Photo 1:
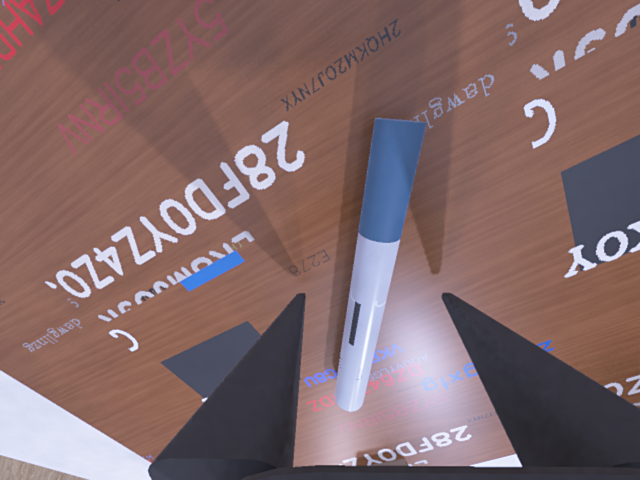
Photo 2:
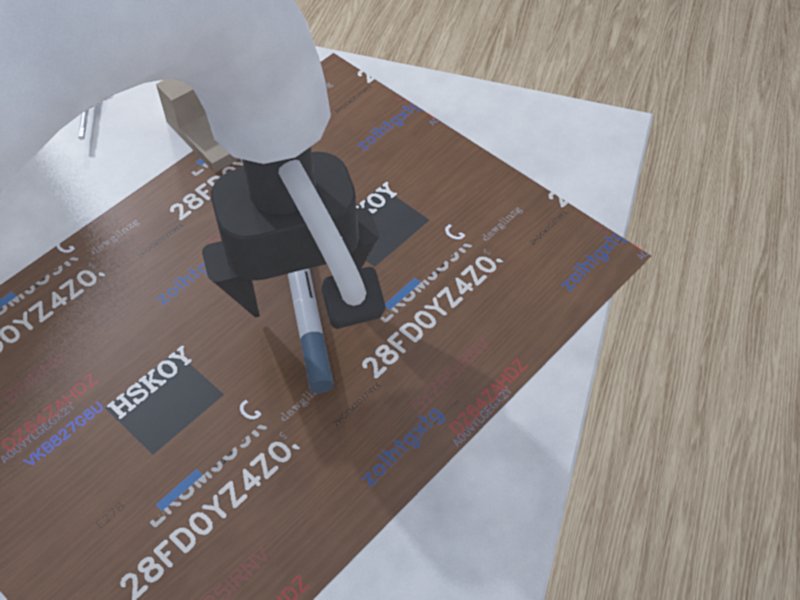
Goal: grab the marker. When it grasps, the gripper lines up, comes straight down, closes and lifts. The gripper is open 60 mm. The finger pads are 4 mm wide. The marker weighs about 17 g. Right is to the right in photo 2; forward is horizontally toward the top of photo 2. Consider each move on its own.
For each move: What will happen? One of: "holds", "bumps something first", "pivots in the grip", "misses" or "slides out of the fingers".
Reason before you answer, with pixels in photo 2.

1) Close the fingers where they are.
Open fingertips: (259, 314) and (341, 293)
Their height above the table: 7 mm
Way in: clear.
The fingers overlap it by 9 mm from their tips.
Width at the pads: 15 mm
Once gripped, the pads press on it about 5° from head-on.
Weight: about 17 g
Center of mass: (305, 303), 2 mm horizontally from the middle of where it's gripped
The pads can hold that.
Answer: holds

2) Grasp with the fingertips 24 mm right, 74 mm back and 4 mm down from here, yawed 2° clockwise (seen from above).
Open fingertips: (286, 407) and (374, 387)
Their height above the table: 3 mm
Way in: clear.
Between the pads: nothing. They close 4 mm to the side of it.
Answer: misses

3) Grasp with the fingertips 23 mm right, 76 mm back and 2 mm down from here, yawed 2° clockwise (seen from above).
Open fingertips: (284, 409) and (371, 389)
Their height above the table: 4 mm
Way in: clear.
Between the pads: nothing. They close 6 mm to the side of it.
Answer: misses
